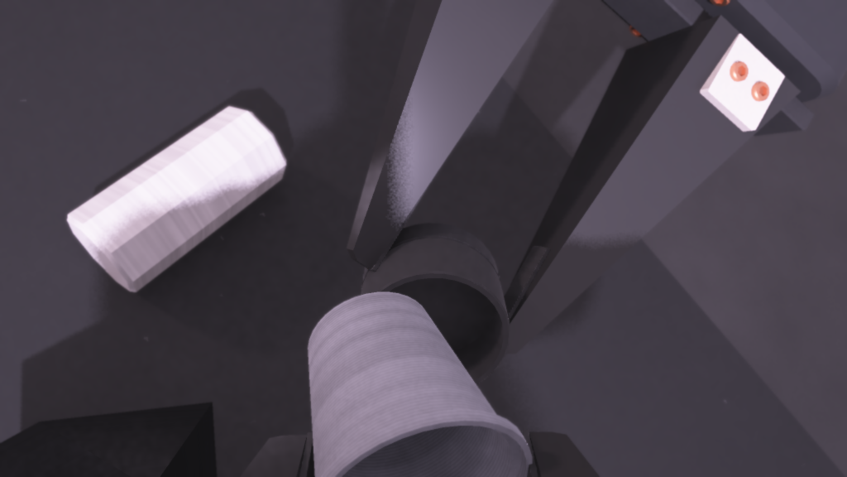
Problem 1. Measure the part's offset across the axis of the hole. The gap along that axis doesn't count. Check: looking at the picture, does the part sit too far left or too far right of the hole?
Too far left

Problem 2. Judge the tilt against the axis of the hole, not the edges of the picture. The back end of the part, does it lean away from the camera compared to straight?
Yes

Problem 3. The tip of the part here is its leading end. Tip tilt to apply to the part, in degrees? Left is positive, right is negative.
-17°

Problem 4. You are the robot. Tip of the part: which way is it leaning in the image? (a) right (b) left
b

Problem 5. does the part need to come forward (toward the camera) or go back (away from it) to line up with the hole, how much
back, 11.0 mm
